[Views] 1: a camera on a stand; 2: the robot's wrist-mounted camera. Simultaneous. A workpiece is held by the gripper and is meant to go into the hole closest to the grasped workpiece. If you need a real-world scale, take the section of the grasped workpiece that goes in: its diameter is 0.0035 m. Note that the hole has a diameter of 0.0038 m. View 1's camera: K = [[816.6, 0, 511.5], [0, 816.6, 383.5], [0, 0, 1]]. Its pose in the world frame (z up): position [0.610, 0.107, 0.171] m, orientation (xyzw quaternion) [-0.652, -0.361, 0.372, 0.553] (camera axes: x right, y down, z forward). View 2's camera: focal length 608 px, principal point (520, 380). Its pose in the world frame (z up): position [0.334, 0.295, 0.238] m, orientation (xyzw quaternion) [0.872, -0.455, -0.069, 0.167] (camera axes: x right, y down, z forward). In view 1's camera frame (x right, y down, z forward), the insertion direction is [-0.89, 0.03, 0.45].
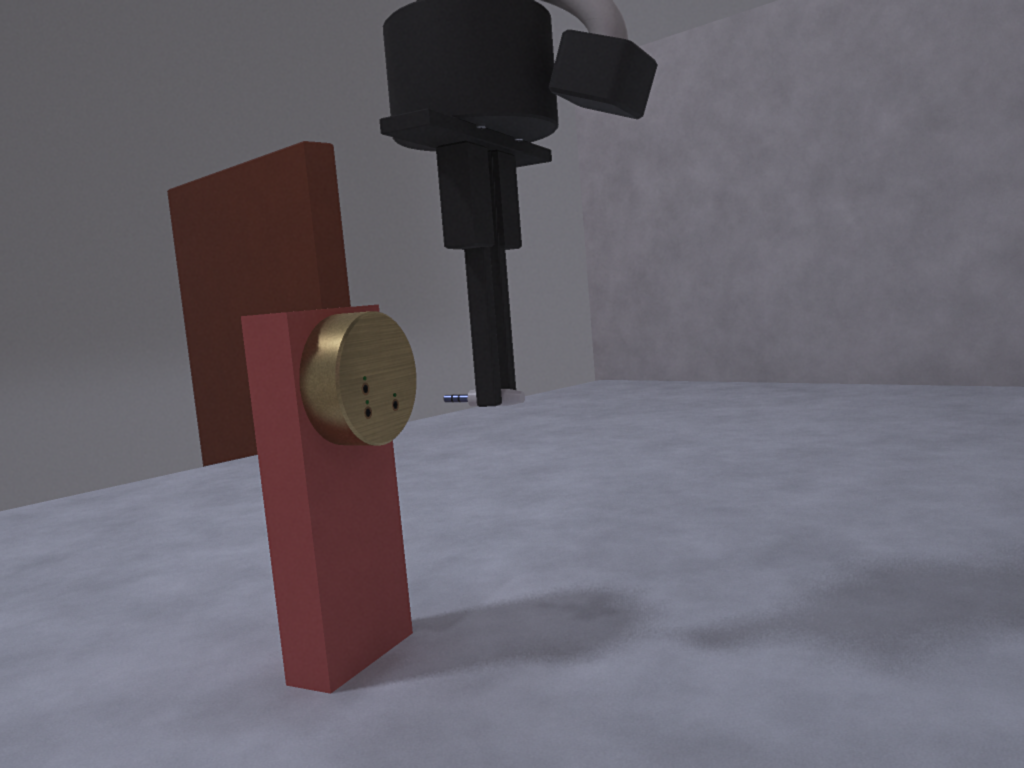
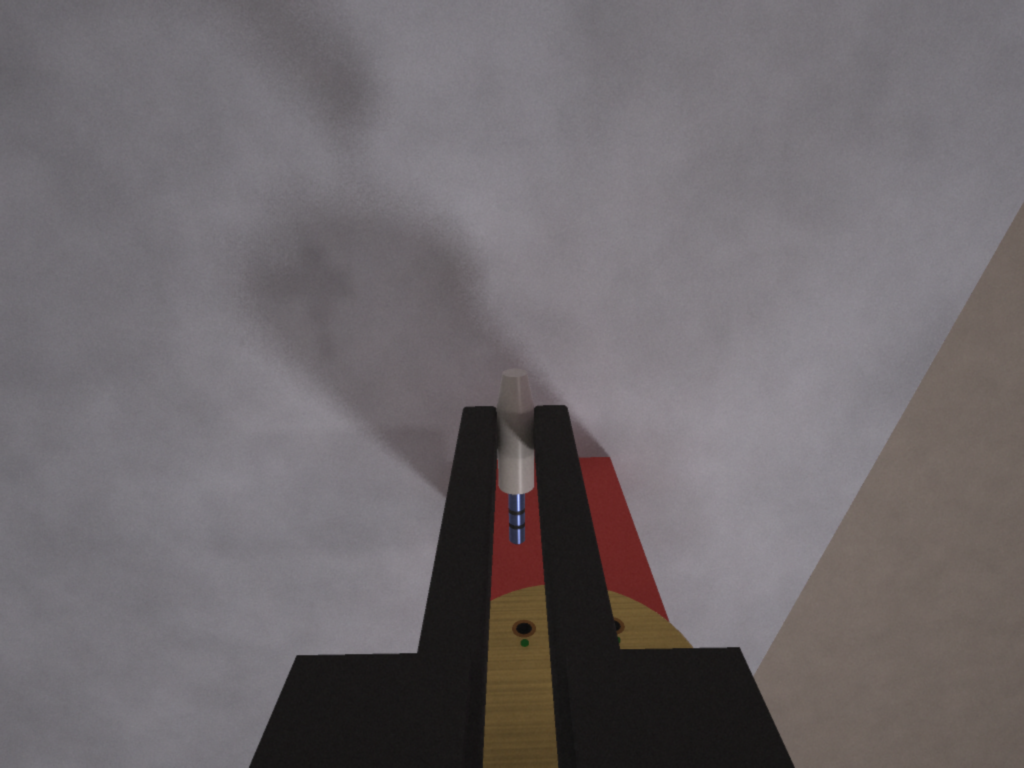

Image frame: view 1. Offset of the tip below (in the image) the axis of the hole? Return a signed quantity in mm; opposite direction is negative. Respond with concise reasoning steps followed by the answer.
Tip at (444, 398), hole at (395, 404)
Gap along the axis ≈ 26.3 mm
Pushed straight in, it lands at (396, 399)
Its miss has a component of 5.2 px toward the top of the picture
Scale that way ≈ 2.15 px/mm
Offset = 5.2 / 2.15 = 2.4 mm
Answer: -2.4

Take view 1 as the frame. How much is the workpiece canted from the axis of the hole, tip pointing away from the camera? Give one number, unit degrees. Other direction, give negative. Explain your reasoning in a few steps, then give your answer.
If it were straight, the workpiece would be seen about 58° from end-on
It's seen about 58° from end-on
Its back end leans 58 - 58 = 0°
Answer: 0

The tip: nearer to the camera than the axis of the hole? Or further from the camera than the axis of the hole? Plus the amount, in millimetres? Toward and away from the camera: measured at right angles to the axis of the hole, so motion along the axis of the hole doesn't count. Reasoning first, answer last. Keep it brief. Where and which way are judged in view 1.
View 1: tip at (444, 398), hole at (395, 404)
View 2: tip at (517, 541), hole at (524, 628)
Let g be the gap along the axis, d the offset away from view 1's camera, and s the offset downward in view 1
s ≈ -2.4 mm
In view 1 it looks 22.1 mm out along the axis: 0.82 g + 0.57 d = 22.1
In view 2 it looks -1.3 mm across the axis (right is positive): -0.99 d + 0.12 s = -1.3
Solving: g = 26.2 mm, d = 1.0 mm
Answer: 1.0 mm further

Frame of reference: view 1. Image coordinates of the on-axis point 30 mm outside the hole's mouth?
(450, 403)

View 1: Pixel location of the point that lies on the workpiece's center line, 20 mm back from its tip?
(483, 397)

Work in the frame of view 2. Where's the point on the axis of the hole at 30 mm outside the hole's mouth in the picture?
(522, 520)

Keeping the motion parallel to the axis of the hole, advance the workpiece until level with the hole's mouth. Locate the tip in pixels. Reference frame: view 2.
(518, 635)

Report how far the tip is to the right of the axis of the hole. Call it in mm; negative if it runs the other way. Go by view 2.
-1.3

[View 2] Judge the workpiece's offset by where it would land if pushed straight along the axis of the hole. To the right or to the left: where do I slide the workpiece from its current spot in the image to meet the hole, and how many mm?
To the right, 1.3 mm

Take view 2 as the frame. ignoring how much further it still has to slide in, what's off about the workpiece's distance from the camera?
it's too close

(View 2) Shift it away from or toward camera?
Away
